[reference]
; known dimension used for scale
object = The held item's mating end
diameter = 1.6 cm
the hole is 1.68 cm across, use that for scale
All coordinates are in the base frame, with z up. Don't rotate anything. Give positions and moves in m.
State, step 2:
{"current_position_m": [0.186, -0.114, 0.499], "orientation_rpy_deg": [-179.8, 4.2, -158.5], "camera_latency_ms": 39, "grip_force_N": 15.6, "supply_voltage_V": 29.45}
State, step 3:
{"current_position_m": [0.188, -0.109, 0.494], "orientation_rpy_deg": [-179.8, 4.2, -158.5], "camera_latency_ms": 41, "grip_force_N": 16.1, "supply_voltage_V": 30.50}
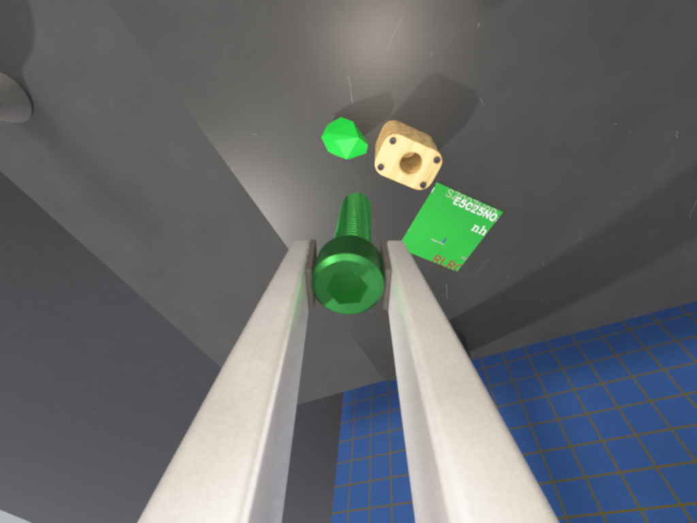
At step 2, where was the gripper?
[0.186, -0.114, 0.499]

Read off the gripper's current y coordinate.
-0.109 m
